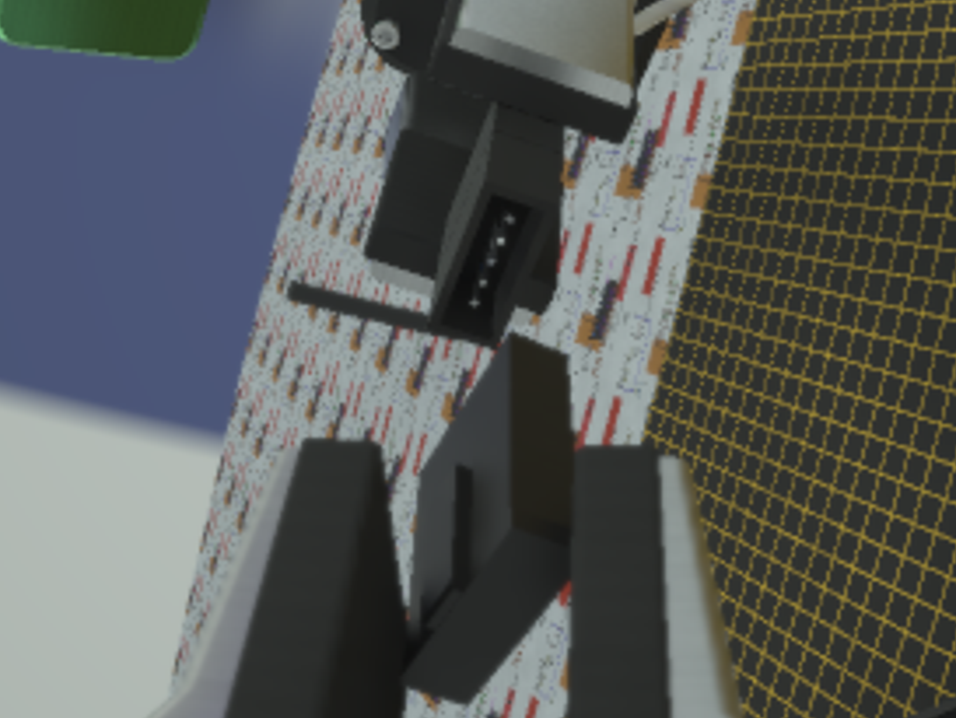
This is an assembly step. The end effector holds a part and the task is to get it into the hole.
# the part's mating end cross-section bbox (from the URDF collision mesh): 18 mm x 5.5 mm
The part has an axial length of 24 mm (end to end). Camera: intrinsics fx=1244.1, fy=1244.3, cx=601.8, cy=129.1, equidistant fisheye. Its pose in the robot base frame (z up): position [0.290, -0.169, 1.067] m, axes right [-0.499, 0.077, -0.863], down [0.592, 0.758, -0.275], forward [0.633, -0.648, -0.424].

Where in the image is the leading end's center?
(490, 414)

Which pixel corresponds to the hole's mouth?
(490, 269)

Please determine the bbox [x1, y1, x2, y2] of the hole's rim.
[438, 193, 546, 340]

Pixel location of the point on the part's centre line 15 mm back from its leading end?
(488, 535)

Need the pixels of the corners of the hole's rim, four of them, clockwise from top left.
(491, 193), (546, 211), (489, 340), (438, 324)

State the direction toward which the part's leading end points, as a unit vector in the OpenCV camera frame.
[-0.06, -0.44, 0.89]

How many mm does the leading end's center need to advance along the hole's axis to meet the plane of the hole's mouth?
29.3 mm

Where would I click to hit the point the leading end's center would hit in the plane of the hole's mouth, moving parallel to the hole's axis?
(512, 230)

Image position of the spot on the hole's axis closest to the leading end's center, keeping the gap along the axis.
(465, 455)

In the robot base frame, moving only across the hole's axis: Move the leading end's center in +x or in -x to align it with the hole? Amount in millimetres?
5.4 mm +x

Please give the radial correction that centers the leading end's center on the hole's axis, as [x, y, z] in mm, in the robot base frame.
[5.4, 1.6, -0.1]

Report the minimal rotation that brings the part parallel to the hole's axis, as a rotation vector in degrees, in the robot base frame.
[2, 1, -3]

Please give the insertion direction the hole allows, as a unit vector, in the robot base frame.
[0.27, -0.93, -0.24]

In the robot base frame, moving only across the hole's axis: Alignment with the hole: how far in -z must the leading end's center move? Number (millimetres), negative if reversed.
0.1

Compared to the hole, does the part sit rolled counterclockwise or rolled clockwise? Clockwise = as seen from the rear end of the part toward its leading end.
clockwise

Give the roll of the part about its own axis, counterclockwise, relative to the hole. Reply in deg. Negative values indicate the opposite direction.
-8.1

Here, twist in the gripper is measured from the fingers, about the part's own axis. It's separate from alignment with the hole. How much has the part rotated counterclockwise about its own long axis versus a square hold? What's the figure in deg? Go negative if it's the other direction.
-29.1

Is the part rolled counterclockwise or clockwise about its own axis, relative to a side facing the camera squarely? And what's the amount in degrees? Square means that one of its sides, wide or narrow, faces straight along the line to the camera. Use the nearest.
25.7° clockwise

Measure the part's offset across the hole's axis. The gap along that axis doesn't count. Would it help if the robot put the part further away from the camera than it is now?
Yes

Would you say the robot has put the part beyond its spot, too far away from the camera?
No

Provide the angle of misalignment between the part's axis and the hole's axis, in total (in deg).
4.2
